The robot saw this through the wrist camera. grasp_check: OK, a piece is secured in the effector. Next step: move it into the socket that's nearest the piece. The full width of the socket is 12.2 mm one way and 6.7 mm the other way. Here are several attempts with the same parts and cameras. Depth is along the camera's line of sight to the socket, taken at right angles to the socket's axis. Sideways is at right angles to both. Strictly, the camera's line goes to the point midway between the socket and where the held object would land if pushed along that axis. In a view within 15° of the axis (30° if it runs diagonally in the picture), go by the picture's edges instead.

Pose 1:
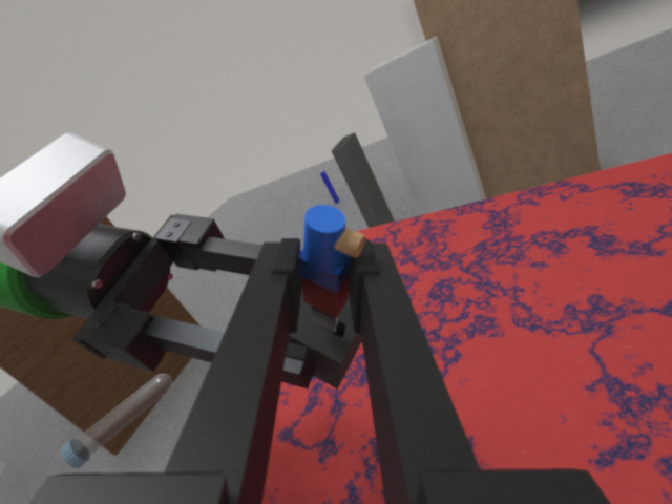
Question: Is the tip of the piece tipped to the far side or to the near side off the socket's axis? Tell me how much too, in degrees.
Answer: 1° to the near side
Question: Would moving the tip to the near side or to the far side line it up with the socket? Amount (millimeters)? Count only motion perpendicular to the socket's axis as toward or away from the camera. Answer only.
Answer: 2 mm to the far side
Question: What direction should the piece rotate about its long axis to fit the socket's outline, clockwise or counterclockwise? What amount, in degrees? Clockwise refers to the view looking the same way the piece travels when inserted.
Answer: 1° clockwise
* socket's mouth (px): [334, 326]
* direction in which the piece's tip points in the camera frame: [-0.01, 0.59, 0.81]

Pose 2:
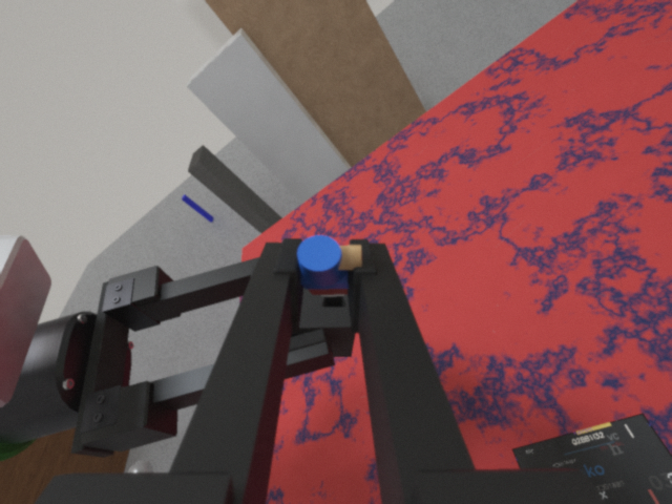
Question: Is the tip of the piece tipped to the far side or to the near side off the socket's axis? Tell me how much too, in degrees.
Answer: 20° to the far side
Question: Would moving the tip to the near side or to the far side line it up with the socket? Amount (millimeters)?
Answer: 2 mm to the far side
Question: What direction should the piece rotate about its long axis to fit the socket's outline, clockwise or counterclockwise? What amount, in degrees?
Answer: 1° counterclockwise
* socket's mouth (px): [333, 301]
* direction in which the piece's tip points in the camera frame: [0.05, 0.25, 0.97]

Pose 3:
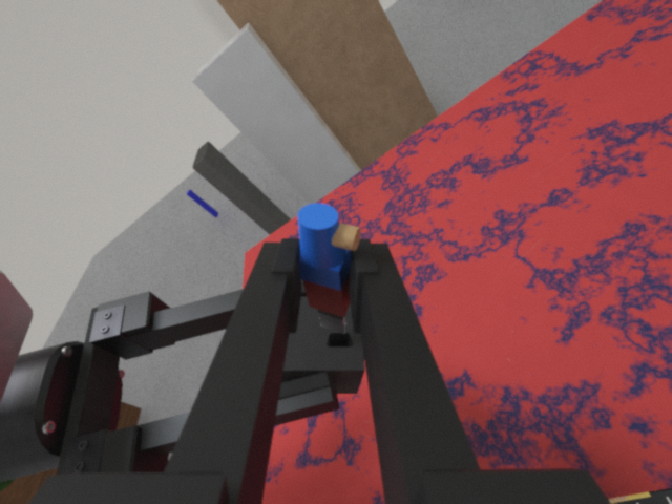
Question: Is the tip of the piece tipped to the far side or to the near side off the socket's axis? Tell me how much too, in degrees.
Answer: 4° to the near side
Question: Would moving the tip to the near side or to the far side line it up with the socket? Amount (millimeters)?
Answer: 3 mm to the near side
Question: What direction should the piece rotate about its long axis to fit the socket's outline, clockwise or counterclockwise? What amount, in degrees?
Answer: 21° counterclockwise
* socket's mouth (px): [339, 339]
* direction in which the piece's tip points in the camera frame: [0.07, 0.62, 0.78]

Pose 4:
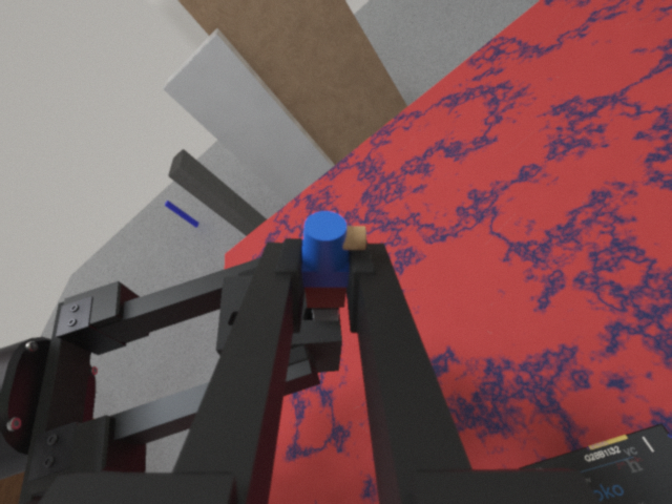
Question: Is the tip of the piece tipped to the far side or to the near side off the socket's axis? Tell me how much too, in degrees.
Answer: 3° to the far side
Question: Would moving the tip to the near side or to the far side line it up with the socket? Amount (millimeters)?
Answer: 2 mm to the far side
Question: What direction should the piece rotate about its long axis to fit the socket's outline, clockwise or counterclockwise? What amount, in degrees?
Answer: 4° counterclockwise
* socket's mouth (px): [316, 312]
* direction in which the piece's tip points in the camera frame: [-0.02, 0.52, 0.85]

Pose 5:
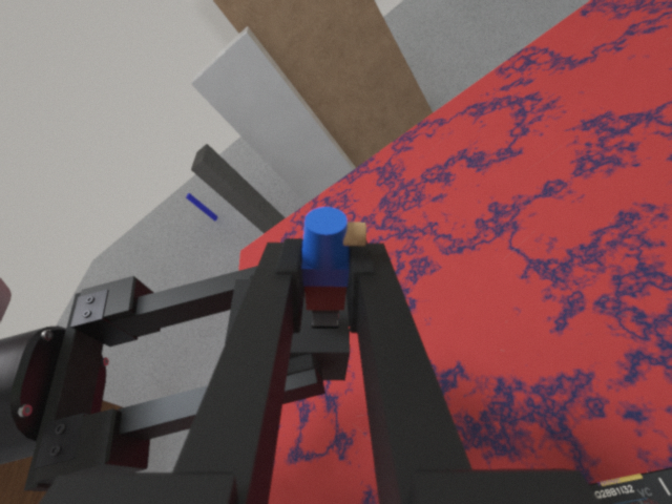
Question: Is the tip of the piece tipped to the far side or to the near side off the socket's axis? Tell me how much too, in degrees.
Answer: 0°
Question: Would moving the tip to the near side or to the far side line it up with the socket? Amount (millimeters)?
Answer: 0 mm
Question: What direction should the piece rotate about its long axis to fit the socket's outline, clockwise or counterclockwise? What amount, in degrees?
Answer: 0°
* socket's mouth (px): [325, 321]
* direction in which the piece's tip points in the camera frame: [-0.03, 0.57, 0.82]

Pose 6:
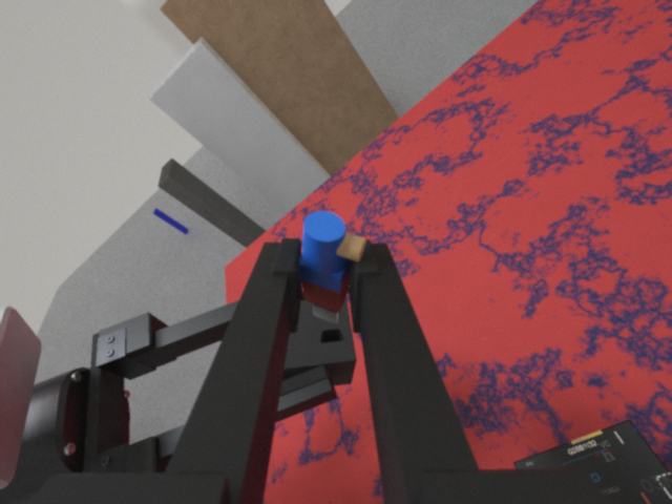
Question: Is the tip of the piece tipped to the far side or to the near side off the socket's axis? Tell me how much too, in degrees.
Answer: 4° to the far side
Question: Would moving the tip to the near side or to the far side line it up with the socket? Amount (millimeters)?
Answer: 1 mm to the far side
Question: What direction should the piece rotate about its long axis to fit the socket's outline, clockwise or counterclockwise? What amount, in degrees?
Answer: 29° counterclockwise
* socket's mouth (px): [331, 335]
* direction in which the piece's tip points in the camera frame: [-0.01, 0.52, 0.86]

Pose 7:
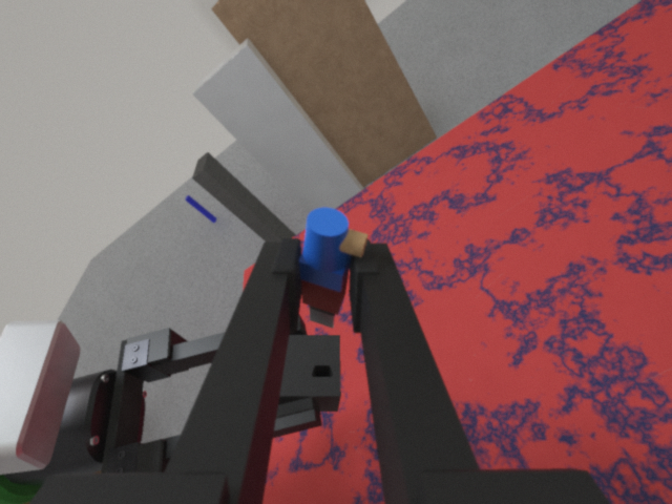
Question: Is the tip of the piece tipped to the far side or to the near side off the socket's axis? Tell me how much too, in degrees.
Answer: 0°
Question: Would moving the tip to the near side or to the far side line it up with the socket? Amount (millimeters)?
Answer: 4 mm to the near side
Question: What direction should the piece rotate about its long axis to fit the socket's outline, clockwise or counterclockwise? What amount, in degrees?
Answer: 19° counterclockwise
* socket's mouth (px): [322, 371]
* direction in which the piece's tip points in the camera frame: [-0.05, 0.56, 0.83]

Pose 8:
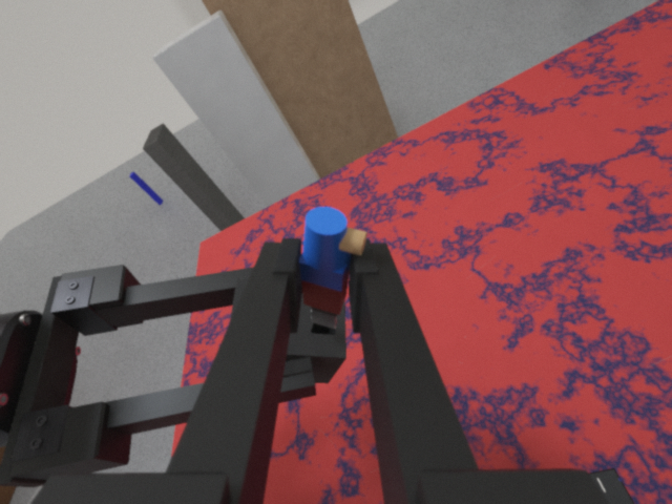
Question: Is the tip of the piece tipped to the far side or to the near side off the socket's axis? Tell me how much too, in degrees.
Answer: 4° to the far side
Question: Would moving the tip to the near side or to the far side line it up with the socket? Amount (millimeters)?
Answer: 2 mm to the far side
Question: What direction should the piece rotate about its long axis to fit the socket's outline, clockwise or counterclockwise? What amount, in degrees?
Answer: 18° counterclockwise
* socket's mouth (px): [323, 327]
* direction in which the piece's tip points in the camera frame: [-0.03, 0.57, 0.82]
